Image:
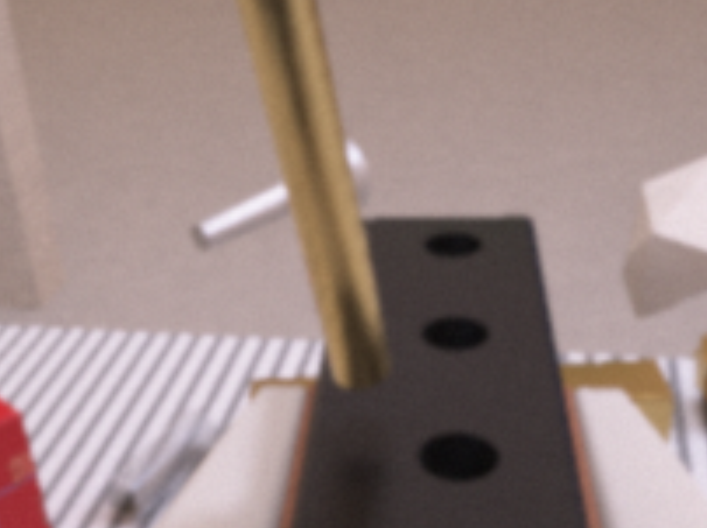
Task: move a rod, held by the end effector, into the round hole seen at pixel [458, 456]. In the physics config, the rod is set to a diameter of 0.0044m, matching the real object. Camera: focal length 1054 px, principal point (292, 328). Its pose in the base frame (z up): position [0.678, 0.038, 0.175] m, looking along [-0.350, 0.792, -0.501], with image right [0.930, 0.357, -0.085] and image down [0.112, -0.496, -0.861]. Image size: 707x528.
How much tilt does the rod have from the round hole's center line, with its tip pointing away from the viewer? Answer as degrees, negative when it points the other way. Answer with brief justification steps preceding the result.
If it were straight, the rod would be seen about 57° from end-on
It's seen about 44° from end-on
Its rear end leans 57 - 44 = 13° toward the viewer, so its tip points away from the viewer
Answer: 13

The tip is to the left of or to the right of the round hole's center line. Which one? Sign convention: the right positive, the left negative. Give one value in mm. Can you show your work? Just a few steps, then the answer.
Tip at (361, 367), round hole at (458, 456)
Gap along the axis ≈ 4.8 mm
Pushed straight in, it lands at (364, 419)
Its miss has a component of 93.5 px to the left
Scale that way ≈ 13.49 px/mm
Offset = 93.5 / 13.49 = 6.9 mm
Answer: -6.9

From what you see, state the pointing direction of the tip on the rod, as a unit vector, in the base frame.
[0.03, 0.26, -0.97]

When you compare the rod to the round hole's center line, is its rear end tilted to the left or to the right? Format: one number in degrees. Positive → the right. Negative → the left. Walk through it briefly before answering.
Tip at (361, 367)
20 mm back along its center line: (310, 147)
If it were straight, that would be at (351, 108)
The difference has a component of 36.9 px to the left
At about 15.77 px/mm, that's 36.9 / 15.77 = 2.3 mm
Its rear end leans asin(2.3 / 20) = 7° that way, so its tip points to the right
Answer: -7

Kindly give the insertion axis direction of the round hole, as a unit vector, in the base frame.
[-0.02, 0.00, -1.00]

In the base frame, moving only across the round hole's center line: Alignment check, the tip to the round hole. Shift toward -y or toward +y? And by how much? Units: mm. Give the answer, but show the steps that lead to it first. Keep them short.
Move to the right ≈ 6.9 mm, along [0.96, 0.28, -0.02]
Move away from the viewer ≈ -4.6 mm, along [-0.28, 0.96, 0.00]
y: 6.9 × 0.28 + -4.6 × 0.96 = -2.5 mm
Answer: -y, 2.5 mm

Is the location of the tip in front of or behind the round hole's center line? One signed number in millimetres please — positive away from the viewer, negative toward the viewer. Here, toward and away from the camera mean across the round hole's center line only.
4.6

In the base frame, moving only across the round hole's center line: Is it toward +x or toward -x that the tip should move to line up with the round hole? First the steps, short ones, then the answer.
Move to the right ≈ 6.9 mm, along [0.96, 0.28, -0.02]
Move away from the viewer ≈ -4.6 mm, along [-0.28, 0.96, 0.00]
x: 6.9 × 0.96 + -4.6 × -0.28 = 7.9 mm
Answer: +x

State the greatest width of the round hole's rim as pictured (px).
83 px

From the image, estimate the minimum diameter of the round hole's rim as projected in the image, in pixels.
50 px

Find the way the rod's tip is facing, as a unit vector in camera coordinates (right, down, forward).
[0.20, 0.71, 0.68]

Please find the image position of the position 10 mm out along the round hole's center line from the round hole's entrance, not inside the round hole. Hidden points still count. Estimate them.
(459, 338)

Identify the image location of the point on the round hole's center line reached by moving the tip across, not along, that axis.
(459, 402)

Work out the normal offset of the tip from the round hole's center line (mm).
8.3 mm
